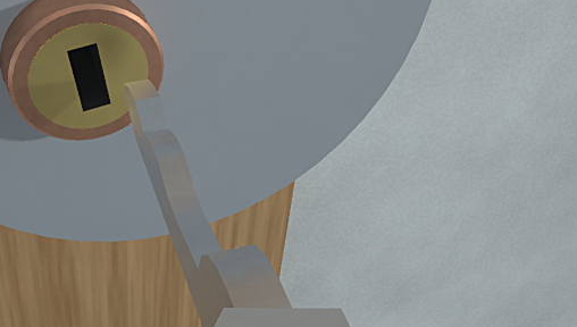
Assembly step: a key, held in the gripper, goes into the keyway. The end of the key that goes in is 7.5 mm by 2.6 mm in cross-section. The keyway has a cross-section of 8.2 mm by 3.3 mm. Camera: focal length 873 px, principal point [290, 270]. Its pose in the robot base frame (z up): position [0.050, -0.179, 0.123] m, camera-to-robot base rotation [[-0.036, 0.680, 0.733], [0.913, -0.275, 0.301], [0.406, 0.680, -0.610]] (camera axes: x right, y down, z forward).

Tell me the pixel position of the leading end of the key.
[137, 89]
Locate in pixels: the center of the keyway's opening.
[89, 78]
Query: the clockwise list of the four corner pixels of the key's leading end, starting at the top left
[124, 83], [147, 79], [149, 96], [126, 100]
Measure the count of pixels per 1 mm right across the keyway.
9.1
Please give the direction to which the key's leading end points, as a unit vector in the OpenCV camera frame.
[-0.32, -0.69, 0.65]
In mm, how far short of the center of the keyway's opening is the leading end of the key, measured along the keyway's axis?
5 mm
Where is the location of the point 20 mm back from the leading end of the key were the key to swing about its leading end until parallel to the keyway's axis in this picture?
[200, 206]
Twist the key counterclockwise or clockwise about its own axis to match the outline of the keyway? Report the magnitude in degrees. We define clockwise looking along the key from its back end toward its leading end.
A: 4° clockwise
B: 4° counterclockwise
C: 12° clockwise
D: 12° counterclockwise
B
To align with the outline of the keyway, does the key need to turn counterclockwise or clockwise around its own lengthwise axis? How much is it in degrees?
Counterclockwise, 4°
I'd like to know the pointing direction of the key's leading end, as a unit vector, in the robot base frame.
[0.02, 0.09, -1.00]
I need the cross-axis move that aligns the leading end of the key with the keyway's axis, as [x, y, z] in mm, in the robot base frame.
[0.4, -4.1, 0.0]
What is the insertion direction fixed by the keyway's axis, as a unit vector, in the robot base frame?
[0.00, 0.00, -1.00]
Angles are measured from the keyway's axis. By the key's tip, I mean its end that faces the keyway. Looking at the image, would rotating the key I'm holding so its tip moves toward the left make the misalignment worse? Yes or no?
No
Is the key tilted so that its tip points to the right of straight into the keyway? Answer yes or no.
yes
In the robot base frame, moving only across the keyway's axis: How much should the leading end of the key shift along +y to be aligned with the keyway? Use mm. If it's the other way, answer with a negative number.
-4
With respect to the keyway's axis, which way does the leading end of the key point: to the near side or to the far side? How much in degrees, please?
Far side, 3°
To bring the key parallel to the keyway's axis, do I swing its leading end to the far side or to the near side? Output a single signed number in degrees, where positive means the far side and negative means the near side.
-3
